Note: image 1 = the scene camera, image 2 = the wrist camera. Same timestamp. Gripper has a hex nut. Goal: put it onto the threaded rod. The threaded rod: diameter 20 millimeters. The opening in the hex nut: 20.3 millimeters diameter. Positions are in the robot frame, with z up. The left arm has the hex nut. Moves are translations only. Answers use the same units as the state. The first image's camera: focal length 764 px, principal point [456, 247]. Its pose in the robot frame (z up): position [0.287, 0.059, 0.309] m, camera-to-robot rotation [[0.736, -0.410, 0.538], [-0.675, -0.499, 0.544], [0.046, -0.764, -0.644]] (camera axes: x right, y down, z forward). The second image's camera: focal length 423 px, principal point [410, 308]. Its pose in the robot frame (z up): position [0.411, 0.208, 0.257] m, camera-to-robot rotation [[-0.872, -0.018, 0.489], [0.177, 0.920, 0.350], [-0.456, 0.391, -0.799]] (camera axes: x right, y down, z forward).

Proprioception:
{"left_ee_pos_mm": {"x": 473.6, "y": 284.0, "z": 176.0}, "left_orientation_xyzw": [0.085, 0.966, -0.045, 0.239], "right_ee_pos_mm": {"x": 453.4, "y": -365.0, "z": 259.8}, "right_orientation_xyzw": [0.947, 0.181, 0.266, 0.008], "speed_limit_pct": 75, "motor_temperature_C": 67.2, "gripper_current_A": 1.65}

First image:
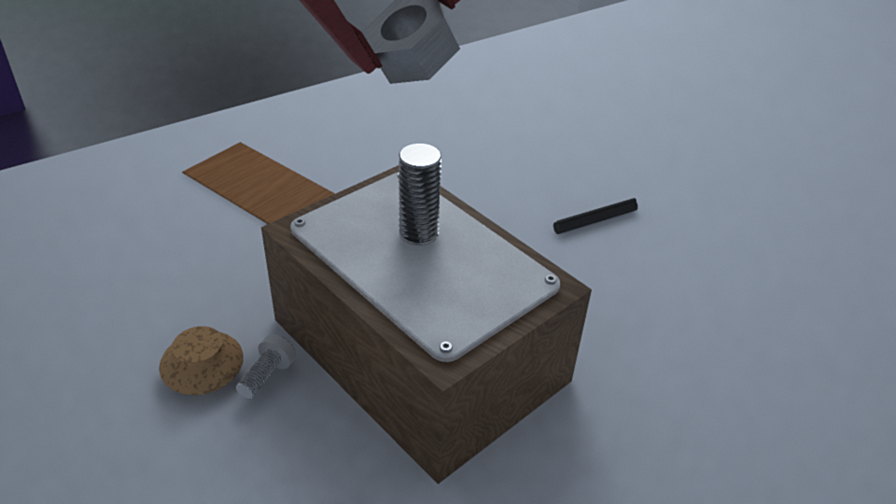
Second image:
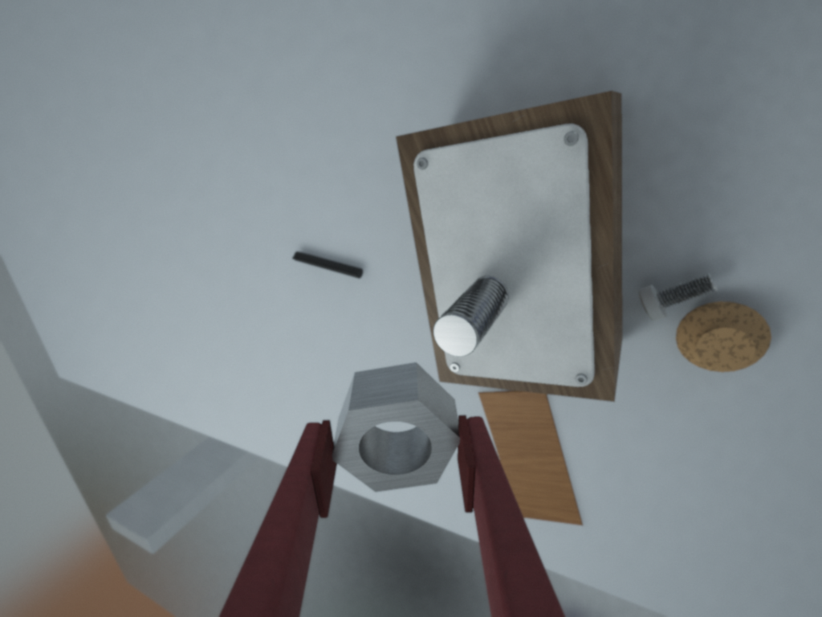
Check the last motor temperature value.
67.2 C

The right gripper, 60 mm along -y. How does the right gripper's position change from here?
{"x": 0.0, "y": -60.0, "z": 0.0}
